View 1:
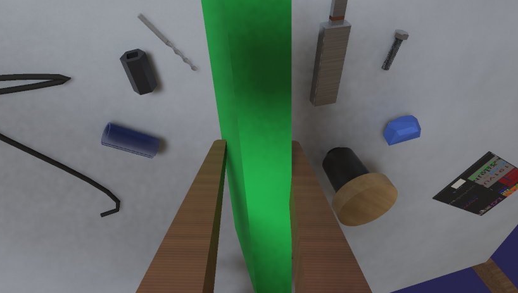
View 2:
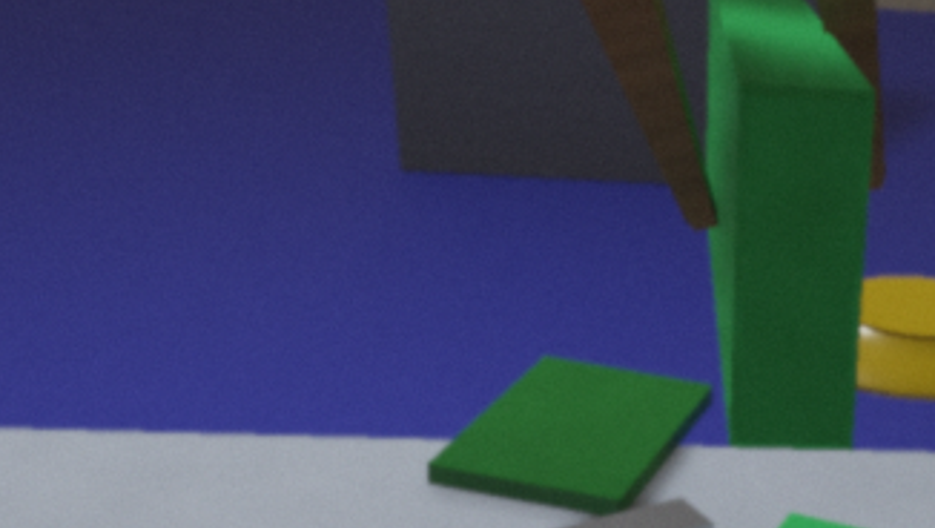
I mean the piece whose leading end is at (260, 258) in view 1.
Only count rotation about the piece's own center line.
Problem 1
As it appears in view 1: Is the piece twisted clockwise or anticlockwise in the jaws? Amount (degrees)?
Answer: 17 degrees anticlockwise
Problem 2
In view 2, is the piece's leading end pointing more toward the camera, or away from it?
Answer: toward
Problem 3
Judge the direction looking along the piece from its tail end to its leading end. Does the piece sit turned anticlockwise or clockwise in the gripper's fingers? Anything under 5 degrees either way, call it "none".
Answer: anticlockwise
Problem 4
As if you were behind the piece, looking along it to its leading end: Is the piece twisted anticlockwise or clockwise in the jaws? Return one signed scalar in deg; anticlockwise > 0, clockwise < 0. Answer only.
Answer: 17
